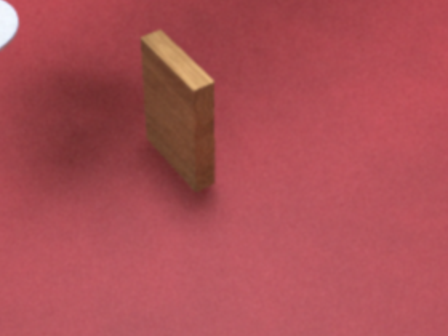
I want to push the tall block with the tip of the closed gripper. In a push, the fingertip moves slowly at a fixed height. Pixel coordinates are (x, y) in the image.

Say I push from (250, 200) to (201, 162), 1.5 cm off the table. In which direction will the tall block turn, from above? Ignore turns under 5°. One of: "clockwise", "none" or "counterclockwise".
none
